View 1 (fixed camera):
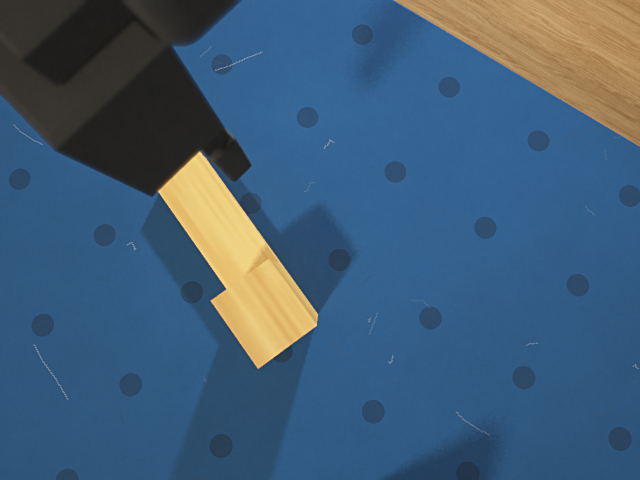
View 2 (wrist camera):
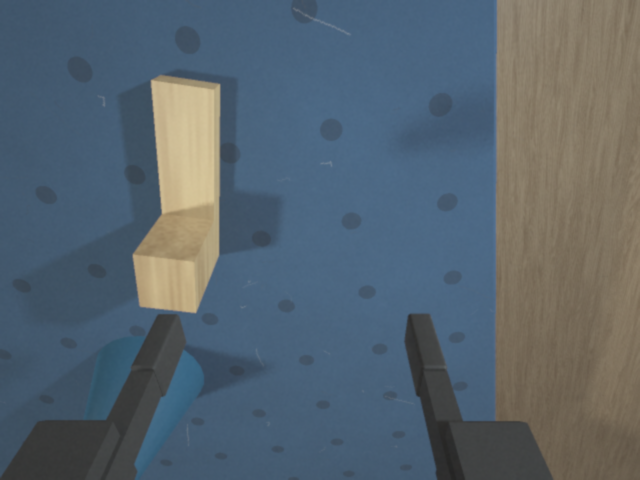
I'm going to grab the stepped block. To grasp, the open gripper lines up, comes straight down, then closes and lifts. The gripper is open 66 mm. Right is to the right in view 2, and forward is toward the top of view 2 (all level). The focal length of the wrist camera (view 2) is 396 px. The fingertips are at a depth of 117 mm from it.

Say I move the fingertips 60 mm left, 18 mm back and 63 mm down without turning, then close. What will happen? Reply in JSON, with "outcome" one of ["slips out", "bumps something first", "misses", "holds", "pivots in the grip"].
{"outcome": "holds"}

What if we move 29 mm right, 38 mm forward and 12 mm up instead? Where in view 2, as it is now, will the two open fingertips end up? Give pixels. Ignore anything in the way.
(266, 242) and (569, 240)

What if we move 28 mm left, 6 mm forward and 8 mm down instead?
(97, 294) and (311, 293)

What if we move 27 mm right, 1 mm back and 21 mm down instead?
(281, 287) and (475, 286)

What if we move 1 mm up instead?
(182, 331) and (406, 331)

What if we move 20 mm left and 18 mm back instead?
(132, 368) and (336, 368)

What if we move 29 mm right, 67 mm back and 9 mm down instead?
(292, 431) and (455, 431)

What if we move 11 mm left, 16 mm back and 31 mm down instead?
(186, 299) and (358, 298)
